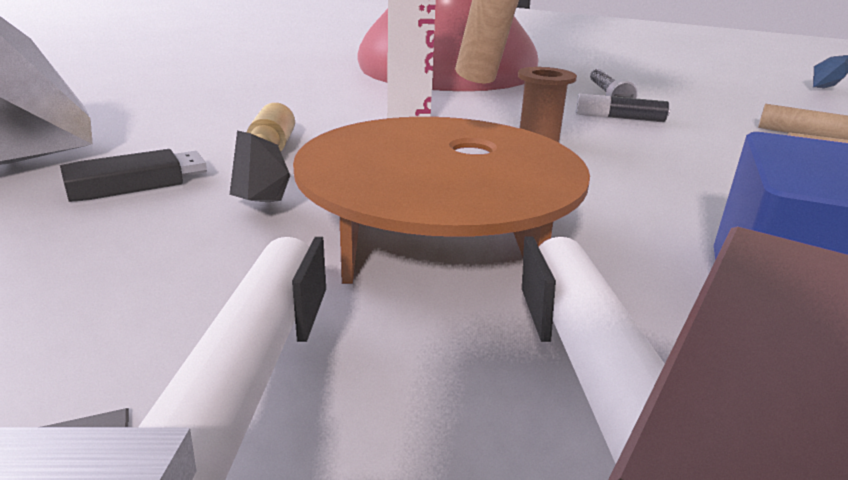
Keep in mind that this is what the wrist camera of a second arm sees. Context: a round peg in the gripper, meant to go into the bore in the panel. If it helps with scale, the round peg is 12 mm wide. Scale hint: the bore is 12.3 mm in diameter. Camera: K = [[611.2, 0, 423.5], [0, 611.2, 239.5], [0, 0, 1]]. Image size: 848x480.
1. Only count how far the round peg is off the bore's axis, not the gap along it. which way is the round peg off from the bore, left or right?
left
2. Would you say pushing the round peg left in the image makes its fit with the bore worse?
Yes
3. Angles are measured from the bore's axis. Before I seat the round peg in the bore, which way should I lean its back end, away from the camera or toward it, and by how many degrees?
Away from the camera, by 12 degrees.
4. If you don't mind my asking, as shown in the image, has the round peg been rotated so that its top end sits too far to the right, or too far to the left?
Its top end sits 10° too far to the right.
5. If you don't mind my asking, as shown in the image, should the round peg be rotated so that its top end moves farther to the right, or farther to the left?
Its top end should move 10° farther to the left.
